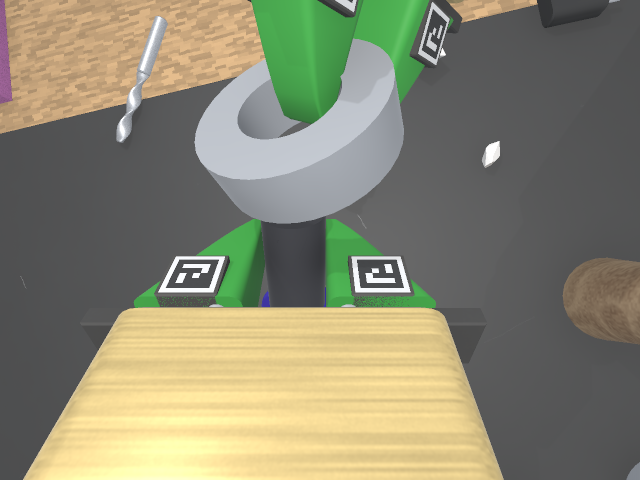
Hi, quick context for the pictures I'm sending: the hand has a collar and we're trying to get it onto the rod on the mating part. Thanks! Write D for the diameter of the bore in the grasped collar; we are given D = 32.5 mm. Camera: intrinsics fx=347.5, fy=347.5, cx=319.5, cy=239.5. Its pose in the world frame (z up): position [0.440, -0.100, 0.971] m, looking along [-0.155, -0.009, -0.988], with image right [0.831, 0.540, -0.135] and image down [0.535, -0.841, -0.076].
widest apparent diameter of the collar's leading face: 187 px
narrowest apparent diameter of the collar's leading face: 117 px
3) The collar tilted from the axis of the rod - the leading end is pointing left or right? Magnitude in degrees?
right, 20°
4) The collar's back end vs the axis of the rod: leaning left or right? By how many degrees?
left, 20°
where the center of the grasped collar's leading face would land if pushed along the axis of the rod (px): (310, 208)
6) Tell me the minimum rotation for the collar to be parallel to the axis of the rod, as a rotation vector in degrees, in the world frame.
[-25, -3, -12]
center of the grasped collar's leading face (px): (309, 148)
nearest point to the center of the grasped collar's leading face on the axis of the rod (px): (290, 151)
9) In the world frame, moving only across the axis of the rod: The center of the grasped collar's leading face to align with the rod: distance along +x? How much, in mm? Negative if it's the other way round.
-4
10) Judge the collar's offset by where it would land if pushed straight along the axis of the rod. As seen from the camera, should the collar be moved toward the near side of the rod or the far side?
near
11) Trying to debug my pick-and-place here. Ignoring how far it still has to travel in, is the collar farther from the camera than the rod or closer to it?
Farther
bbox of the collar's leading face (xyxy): [227, 90, 403, 223]
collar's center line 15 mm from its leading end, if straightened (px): (309, 101)
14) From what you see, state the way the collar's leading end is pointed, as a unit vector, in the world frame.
[0.43, -0.30, -0.85]
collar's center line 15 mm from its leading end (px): (292, 111)
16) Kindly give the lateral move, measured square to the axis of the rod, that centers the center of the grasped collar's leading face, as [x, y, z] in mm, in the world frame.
[-4.2, -4.6, 2.9]
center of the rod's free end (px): (293, 211)
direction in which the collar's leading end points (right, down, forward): [0.32, 0.54, 0.78]
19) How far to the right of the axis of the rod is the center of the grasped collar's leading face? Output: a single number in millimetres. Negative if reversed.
6
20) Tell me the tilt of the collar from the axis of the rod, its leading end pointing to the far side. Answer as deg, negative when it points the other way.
21
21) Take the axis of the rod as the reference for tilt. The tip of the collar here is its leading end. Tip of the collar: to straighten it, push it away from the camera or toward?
Toward
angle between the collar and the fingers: 46°
